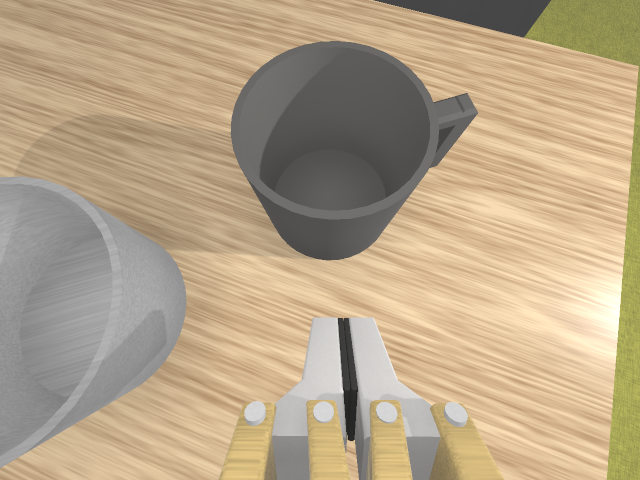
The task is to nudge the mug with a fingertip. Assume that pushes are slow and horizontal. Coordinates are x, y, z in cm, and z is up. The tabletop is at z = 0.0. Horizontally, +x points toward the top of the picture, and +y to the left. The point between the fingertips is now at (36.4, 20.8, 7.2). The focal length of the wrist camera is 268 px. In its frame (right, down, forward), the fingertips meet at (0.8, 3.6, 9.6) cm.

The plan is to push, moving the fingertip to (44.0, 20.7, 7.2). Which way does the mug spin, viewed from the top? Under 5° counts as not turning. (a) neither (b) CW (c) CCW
a

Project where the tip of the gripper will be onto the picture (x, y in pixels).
(341, 154)

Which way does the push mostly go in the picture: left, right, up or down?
up

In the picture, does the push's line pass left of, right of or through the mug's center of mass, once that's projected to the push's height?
Through it

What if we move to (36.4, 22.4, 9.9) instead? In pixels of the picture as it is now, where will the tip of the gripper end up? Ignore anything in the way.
(288, 352)

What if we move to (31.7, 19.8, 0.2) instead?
(352, 416)

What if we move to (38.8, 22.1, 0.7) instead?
(311, 289)

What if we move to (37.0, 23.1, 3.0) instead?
(292, 320)
